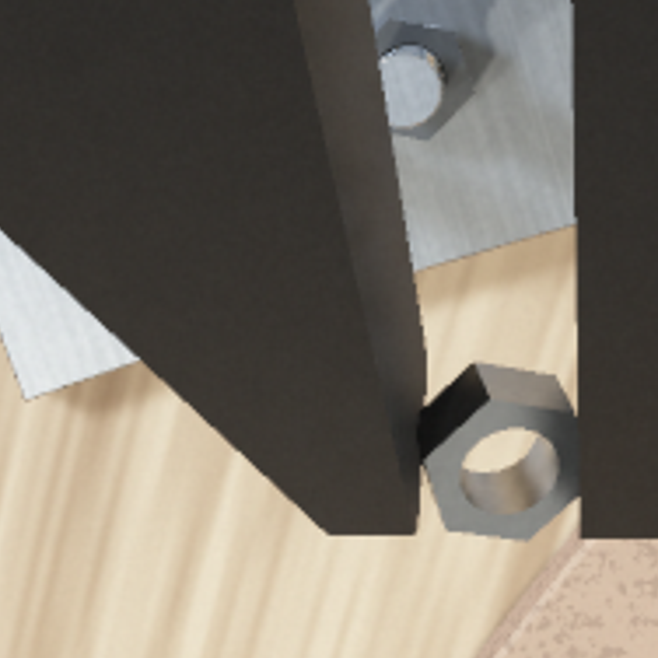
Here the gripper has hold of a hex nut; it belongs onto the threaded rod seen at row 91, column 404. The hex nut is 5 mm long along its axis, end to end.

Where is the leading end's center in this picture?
[491, 430]
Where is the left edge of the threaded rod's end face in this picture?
[365, 92]
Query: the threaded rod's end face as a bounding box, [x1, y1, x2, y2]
[366, 54, 442, 127]
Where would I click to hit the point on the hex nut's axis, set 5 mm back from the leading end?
[509, 471]
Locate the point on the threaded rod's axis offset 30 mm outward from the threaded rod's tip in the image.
[390, 123]
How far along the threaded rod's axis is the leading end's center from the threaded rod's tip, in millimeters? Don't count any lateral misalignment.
Hard to tell from nearly end-on: roughly 26 to 42 mm. A look from the side would help.
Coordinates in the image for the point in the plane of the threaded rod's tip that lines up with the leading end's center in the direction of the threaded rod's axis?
[484, 340]
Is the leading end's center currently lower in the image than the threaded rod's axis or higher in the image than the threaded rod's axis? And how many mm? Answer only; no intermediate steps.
Lower, 19.9 mm
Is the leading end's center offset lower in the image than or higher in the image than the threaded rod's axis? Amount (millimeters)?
Lower, 19.9 mm
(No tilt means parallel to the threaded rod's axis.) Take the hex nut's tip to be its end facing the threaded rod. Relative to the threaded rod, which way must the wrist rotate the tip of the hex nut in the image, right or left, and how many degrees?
Right, 11 degrees
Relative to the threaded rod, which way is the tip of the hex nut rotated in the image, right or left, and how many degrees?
Left, 11 degrees
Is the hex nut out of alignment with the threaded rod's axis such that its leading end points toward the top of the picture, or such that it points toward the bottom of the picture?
Up
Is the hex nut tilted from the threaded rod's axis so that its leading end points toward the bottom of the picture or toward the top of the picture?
Up
